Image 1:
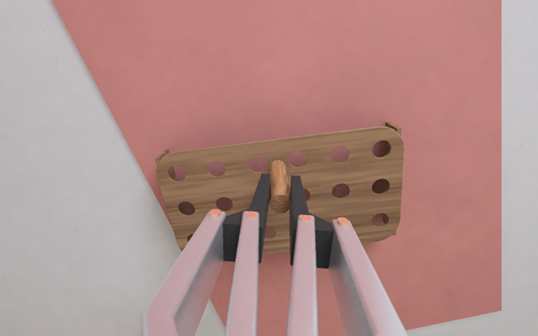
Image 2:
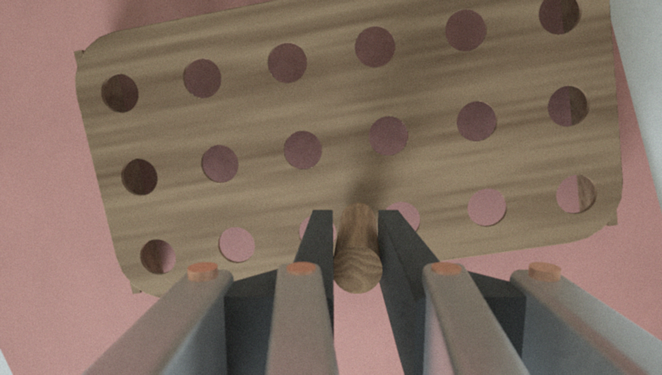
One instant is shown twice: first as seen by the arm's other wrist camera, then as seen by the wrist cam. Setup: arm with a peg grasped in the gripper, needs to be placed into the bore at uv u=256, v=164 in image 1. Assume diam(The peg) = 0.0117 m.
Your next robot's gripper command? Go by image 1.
Shift the peg 14.8 mm to the left and 1.2 mm toward the viewer. Then slide it straight in.
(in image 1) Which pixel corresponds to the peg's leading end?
x=277, y=167
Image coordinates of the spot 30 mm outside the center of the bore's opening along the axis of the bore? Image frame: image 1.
x=254, y=182
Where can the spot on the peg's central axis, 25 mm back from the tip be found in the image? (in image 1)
x=278, y=183
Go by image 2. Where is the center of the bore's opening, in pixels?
x=401, y=220
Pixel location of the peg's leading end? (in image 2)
x=357, y=219
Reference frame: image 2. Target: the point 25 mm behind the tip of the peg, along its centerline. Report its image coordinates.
x=357, y=239
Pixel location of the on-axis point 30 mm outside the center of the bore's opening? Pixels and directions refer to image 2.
x=410, y=245
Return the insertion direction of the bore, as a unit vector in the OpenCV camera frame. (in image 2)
[0.06, -0.16, 0.99]
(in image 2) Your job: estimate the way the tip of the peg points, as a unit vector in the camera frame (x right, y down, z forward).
[0.06, -0.16, 0.99]
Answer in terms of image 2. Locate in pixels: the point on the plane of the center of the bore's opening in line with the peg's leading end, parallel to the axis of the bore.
x=358, y=217
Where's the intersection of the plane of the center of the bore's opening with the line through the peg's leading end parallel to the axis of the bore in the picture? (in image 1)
x=277, y=166
